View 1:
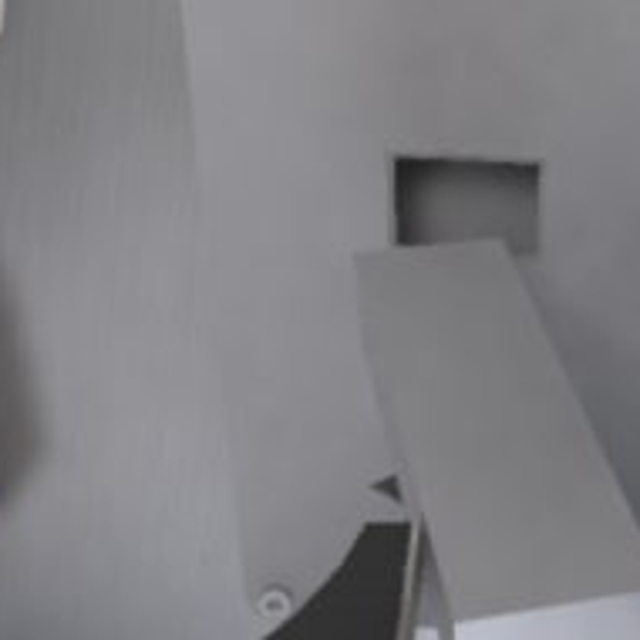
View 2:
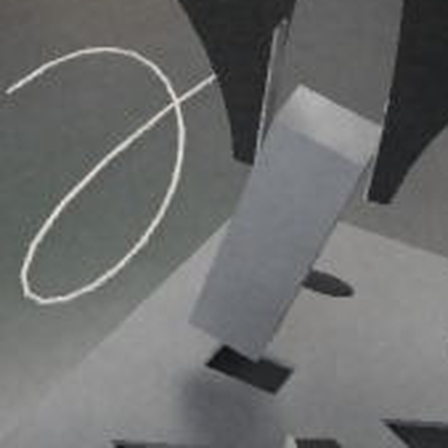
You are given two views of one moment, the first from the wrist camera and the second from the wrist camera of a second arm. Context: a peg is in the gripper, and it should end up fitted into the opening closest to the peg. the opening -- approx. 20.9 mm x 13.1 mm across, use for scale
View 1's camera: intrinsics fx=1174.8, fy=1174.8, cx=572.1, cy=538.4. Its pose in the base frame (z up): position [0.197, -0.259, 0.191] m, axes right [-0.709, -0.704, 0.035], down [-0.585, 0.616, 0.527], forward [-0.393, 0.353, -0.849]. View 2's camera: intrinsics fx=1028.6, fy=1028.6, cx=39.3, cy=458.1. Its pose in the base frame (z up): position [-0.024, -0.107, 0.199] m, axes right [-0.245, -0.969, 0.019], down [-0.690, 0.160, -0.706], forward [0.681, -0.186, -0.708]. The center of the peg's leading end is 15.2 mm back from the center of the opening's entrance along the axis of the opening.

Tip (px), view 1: [429, 286]
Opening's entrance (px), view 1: [466, 207]
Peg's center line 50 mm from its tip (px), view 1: [514, 523]
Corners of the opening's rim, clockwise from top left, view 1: [393, 158], [540, 165], [536, 254], [395, 248]
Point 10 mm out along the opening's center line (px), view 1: [463, 228]
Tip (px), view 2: [232, 326]
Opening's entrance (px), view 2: [249, 364]
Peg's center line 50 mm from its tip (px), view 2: [299, 190]
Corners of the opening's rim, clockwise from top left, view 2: [226, 338], [295, 366], [274, 392], [204, 362]
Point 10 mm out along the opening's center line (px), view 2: [256, 335]
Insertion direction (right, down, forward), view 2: [-0.02, 0.71, 0.71]
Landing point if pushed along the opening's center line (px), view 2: [224, 371]
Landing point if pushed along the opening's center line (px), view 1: [436, 251]

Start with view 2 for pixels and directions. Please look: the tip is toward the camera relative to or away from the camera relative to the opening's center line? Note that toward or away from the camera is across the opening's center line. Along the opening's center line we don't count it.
Toward

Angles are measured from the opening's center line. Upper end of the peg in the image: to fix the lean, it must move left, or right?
left

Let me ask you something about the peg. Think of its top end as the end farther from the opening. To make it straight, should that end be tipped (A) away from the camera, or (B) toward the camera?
A

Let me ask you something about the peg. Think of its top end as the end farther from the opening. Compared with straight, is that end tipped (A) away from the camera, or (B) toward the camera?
B

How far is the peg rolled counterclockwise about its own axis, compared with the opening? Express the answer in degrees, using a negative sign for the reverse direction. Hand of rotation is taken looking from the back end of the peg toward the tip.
+3

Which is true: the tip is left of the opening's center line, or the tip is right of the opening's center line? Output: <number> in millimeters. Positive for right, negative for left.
-6.3

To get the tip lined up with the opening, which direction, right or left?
Right

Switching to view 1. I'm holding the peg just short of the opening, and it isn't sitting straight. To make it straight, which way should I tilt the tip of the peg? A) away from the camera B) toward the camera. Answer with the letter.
A

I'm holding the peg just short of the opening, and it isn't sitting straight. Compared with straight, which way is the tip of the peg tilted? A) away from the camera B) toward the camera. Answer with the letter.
B
